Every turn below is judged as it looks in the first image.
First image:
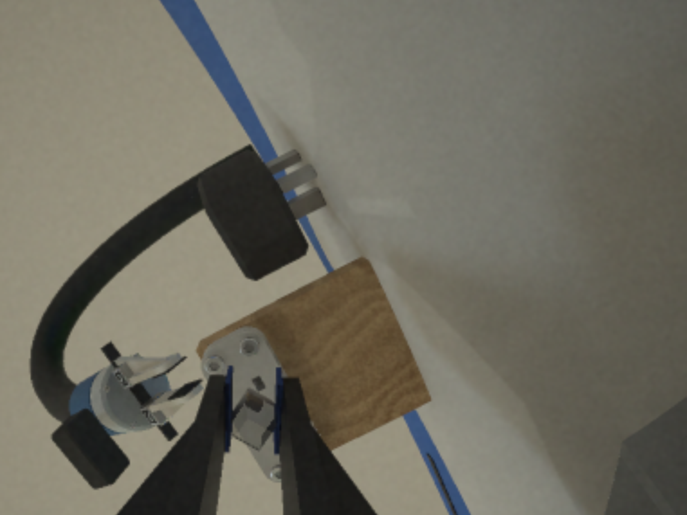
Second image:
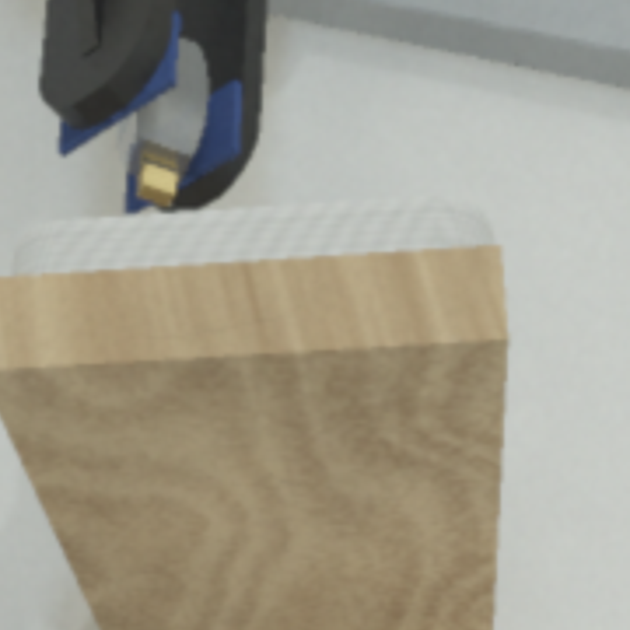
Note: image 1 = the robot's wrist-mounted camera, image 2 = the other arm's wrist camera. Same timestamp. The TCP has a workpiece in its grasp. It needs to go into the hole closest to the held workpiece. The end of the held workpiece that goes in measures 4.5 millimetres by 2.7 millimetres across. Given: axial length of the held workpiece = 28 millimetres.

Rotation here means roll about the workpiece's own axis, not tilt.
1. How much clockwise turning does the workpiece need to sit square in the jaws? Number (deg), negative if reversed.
-30
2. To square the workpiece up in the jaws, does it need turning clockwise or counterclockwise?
Counterclockwise
